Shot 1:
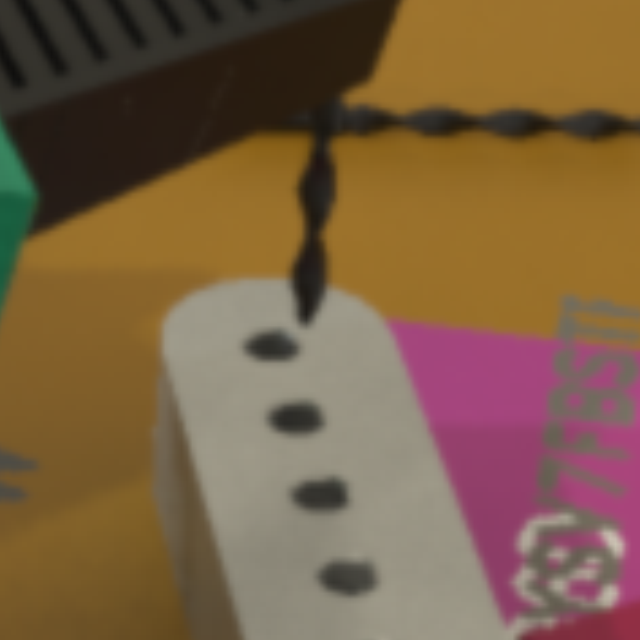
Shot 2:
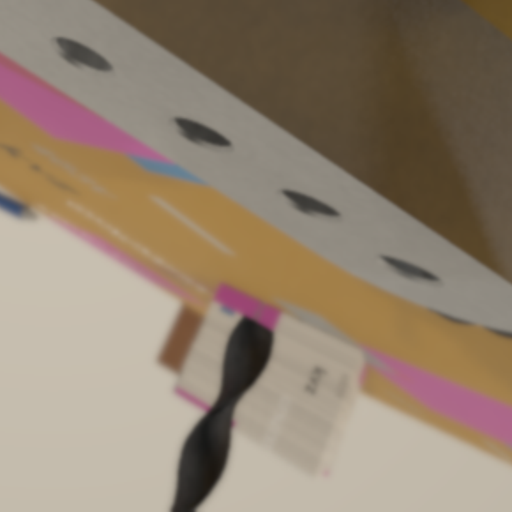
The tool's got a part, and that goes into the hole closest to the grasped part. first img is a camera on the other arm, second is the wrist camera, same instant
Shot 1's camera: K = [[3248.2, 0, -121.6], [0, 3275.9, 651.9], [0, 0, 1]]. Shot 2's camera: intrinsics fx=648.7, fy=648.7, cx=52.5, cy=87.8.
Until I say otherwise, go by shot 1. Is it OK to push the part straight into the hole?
Yes. It's lined up and straight, so slide it straight in.
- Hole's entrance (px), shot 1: (295, 416)
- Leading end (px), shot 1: (304, 316)
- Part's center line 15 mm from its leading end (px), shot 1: (319, 157)
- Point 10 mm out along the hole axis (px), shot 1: (304, 317)
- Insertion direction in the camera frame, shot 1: [0.01, 0.78, 0.63]
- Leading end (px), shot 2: (259, 323)
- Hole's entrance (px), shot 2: (308, 206)
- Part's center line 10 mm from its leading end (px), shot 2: (205, 453)
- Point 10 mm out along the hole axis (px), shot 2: (259, 322)
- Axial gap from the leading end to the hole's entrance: 10 mm
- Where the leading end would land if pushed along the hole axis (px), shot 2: (308, 206)
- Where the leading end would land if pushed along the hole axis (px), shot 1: (296, 416)
